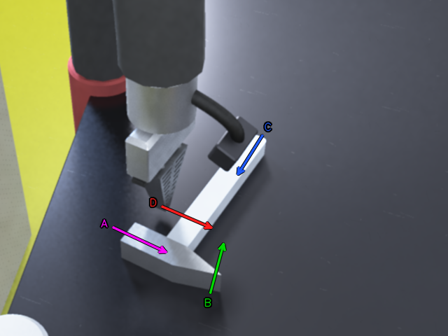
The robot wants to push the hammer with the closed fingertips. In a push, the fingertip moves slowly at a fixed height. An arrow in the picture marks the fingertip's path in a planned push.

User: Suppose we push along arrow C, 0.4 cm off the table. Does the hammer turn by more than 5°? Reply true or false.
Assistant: false
